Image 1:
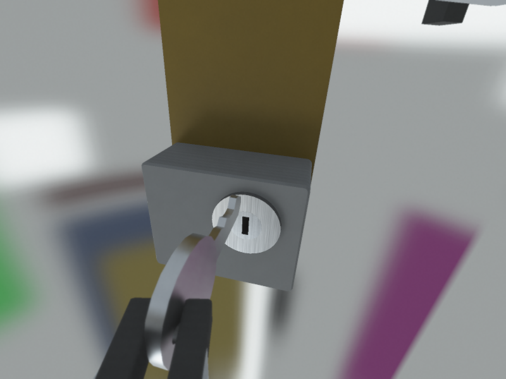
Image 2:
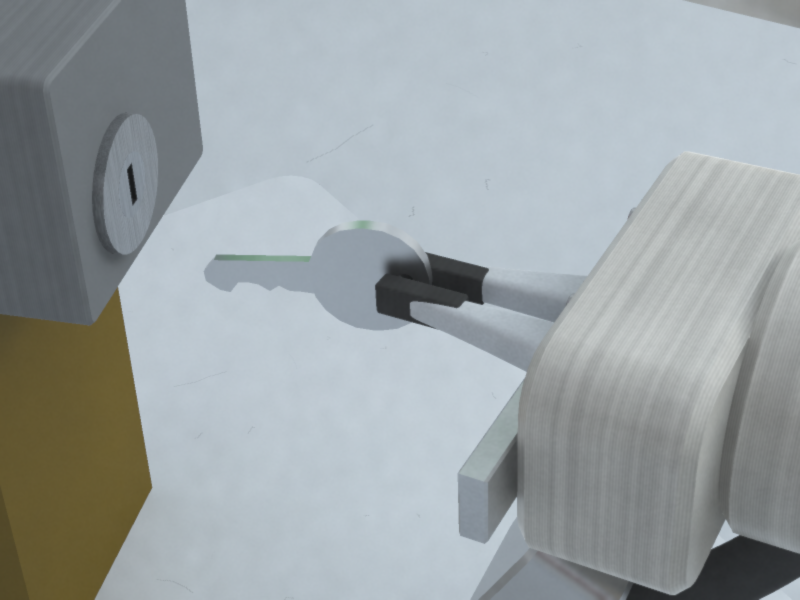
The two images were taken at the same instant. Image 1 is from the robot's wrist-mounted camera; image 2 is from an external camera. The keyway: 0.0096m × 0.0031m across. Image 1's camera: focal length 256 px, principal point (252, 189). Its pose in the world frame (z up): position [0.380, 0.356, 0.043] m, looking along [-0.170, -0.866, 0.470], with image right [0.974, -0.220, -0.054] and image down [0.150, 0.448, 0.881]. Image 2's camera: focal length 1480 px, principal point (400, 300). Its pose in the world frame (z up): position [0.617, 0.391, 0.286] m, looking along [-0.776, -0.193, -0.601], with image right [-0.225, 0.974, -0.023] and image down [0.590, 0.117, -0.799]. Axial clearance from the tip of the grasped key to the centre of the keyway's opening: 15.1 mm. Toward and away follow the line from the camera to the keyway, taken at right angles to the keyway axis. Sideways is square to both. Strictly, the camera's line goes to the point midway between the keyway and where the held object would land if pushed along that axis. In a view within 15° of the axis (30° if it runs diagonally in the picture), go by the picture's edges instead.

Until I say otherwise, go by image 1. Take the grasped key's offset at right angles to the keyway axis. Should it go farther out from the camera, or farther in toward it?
Farther out from the camera, 20.9 mm.
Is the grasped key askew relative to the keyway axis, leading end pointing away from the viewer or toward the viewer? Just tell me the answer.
toward
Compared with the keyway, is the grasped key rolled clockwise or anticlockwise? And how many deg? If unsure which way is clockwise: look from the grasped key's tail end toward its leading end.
clockwise, 0.7 deg
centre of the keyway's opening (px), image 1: (245, 225)
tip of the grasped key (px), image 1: (237, 199)
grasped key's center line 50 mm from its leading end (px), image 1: (162, 345)
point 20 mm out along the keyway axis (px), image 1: (232, 256)
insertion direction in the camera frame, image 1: [0.22, -0.45, 0.87]
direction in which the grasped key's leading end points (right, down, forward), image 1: [0.24, -0.53, 0.81]
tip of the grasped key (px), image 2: (206, 273)
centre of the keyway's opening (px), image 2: (131, 184)
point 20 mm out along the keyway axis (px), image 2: (217, 193)
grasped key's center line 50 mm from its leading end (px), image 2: (418, 277)
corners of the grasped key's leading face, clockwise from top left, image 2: (206, 265), (208, 275), (205, 280), (203, 271)
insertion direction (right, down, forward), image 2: [-0.97, -0.12, 0.19]
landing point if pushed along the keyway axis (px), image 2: (144, 265)
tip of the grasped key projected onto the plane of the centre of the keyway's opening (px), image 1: (247, 181)
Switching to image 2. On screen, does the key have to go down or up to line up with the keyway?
Up
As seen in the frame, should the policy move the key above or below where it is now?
Above
